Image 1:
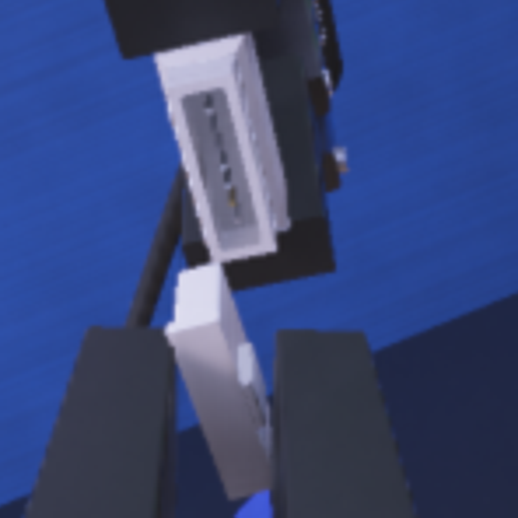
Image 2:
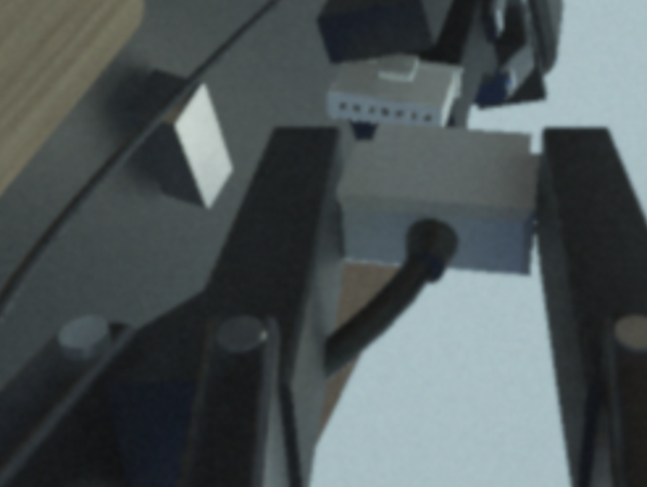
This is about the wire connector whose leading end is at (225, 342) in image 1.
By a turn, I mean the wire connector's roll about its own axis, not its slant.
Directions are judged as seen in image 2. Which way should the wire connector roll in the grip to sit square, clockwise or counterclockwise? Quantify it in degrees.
counterclockwise, 17.8 degrees
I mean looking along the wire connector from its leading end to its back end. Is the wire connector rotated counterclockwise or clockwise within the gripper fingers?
clockwise
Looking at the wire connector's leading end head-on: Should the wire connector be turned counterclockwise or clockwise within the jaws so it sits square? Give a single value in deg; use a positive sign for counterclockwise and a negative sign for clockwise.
17.8
